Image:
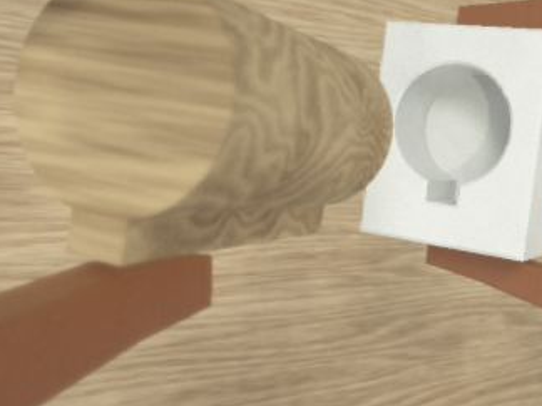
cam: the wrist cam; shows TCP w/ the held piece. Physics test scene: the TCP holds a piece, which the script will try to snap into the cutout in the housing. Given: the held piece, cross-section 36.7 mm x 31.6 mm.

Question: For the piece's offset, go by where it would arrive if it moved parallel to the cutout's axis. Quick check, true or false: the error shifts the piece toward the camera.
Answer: False
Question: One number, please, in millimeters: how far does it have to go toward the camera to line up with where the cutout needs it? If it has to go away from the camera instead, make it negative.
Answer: +6.2 mm
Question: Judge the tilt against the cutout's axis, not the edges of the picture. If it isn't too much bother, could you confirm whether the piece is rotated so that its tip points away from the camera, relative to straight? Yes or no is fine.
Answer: Yes
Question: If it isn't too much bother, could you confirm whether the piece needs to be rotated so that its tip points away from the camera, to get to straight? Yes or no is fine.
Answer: No
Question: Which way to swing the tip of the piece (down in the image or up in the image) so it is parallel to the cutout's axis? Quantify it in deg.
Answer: 1° up
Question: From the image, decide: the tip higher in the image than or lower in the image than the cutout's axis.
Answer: lower
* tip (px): [317, 126]
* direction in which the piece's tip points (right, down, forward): [0.34, 0.02, 0.94]
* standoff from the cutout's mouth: 60.2 mm
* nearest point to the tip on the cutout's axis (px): [348, 104]
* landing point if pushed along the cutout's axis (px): [424, 140]
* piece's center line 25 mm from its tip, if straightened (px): [248, 117]
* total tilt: 7°
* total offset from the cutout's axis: 8.1 mm
